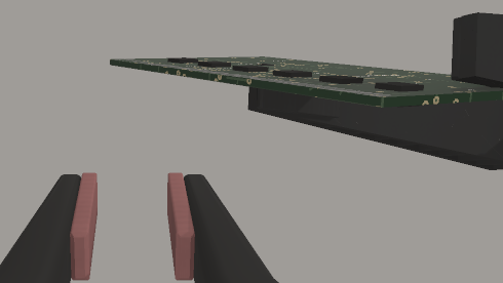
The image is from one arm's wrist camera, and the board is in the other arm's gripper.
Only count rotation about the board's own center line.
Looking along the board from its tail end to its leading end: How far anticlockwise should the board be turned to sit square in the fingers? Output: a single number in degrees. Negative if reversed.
-12

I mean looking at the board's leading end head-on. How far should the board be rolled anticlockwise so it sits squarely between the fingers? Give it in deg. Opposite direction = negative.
12

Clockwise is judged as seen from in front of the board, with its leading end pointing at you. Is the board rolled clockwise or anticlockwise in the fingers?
clockwise
